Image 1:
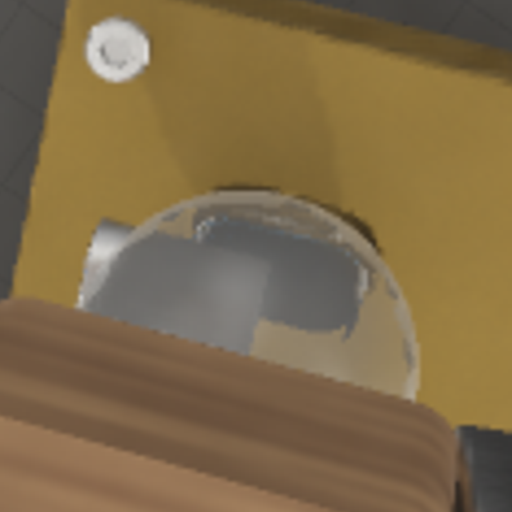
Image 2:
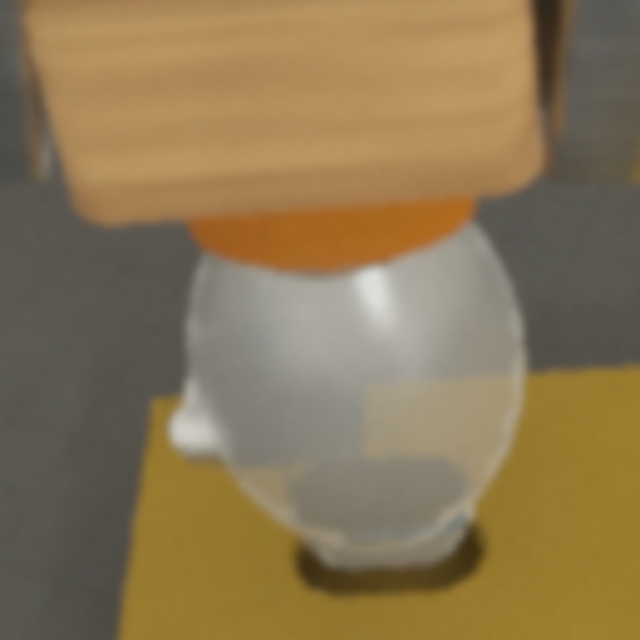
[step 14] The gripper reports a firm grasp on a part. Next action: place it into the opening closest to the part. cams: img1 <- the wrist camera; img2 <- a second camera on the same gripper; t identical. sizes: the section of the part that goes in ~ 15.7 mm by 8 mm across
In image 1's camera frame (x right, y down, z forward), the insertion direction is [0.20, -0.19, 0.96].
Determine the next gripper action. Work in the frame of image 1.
It's lined up and straight, so push it straight in.

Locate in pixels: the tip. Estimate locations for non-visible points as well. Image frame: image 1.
(281, 252)

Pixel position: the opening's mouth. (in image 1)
(283, 246)

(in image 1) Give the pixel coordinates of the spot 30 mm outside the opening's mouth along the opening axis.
(232, 393)

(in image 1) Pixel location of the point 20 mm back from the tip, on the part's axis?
(249, 346)

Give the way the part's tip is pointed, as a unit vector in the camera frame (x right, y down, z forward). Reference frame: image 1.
[0.20, -0.19, 0.96]

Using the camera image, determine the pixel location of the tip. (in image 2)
(385, 536)

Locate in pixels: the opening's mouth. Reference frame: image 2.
(387, 546)

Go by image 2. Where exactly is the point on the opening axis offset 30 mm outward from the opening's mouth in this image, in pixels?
(346, 302)

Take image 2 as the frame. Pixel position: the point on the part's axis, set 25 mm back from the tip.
(352, 334)

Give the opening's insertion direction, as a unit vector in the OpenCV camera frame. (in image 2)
[0.14, 0.82, 0.55]

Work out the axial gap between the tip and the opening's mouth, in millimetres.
1.4

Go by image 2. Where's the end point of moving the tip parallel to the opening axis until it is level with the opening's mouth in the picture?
(387, 546)

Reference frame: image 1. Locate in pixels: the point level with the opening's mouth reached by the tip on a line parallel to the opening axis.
(283, 246)
